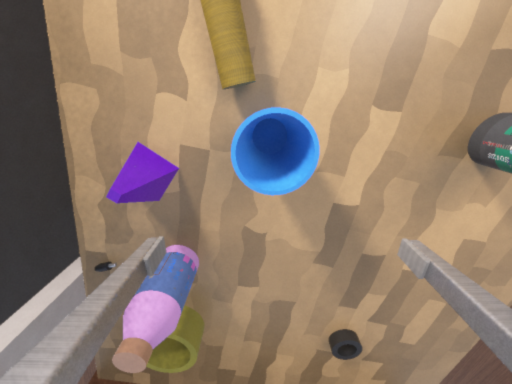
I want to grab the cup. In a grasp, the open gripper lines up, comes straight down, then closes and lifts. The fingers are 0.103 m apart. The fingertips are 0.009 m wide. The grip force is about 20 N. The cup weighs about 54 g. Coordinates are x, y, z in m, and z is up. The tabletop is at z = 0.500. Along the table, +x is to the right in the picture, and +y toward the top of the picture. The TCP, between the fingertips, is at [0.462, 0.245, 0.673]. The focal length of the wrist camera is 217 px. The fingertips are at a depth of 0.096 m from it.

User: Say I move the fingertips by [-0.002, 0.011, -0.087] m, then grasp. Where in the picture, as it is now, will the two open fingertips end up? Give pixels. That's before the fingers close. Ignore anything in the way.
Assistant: [204, 166] and [335, 166]

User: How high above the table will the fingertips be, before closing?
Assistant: 0.086 m

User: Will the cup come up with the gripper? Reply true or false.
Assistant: true
